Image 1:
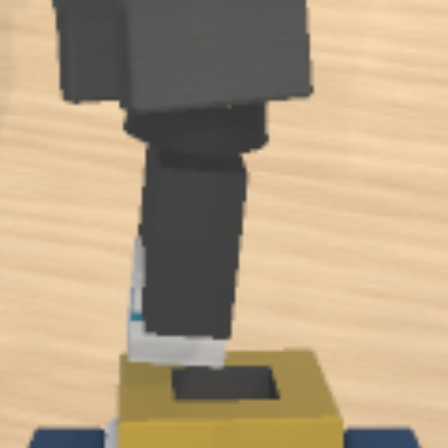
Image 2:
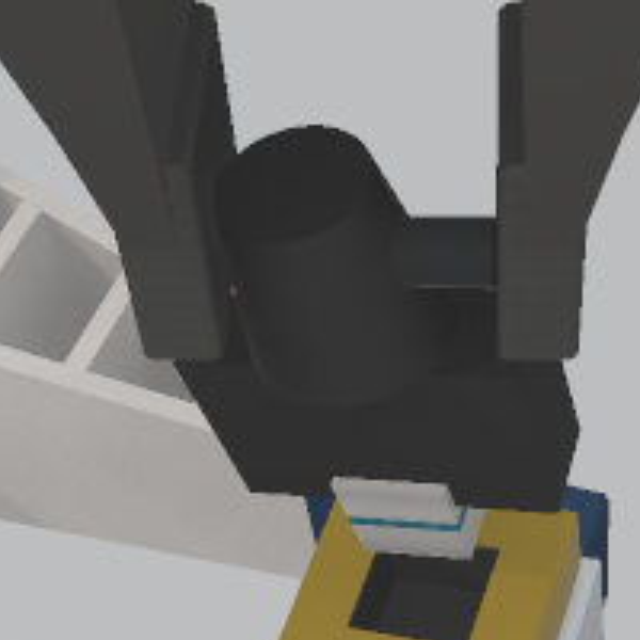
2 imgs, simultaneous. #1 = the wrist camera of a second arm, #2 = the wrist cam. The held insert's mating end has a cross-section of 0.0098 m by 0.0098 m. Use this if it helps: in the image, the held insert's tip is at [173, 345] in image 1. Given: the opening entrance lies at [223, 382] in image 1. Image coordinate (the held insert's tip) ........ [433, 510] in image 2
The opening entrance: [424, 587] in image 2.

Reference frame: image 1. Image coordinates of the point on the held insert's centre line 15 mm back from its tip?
[187, 208]
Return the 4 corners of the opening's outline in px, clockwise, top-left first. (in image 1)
[172, 367], [268, 365], [279, 399], [175, 401]
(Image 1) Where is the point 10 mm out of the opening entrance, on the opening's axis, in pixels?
[224, 288]
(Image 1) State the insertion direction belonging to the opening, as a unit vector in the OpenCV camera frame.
[0.00, 1.00, 0.04]
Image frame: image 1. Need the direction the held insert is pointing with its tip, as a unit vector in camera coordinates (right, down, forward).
[-0.10, 0.98, 0.14]
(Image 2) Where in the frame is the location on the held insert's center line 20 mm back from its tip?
[365, 354]
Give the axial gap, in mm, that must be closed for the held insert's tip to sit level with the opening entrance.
4 mm
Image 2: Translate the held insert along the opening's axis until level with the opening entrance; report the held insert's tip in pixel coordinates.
[438, 540]
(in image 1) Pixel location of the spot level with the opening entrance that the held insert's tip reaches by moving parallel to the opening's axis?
[173, 384]
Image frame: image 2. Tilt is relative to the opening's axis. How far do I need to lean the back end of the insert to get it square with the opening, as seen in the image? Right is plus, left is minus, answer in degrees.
8.1°
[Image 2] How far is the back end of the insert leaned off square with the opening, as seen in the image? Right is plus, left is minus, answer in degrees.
-8.1°
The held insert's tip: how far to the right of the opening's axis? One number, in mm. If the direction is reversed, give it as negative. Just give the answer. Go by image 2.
+2
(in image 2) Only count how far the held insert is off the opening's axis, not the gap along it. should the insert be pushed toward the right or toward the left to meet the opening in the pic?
toward the left
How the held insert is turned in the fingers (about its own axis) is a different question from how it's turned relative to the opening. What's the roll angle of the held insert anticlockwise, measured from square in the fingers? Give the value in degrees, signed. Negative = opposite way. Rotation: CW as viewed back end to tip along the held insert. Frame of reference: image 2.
-14.0
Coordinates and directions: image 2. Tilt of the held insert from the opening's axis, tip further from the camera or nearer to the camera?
further
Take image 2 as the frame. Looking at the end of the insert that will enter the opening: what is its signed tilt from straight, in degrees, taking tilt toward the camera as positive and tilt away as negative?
-2.1°
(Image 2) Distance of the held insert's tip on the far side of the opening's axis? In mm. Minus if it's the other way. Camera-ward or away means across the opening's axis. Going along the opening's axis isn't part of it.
+5
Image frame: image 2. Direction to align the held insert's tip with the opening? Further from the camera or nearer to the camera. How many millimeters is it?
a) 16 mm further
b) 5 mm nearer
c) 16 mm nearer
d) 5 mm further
b
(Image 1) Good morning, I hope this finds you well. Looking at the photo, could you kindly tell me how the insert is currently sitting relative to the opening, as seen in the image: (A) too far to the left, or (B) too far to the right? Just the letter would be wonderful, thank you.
A
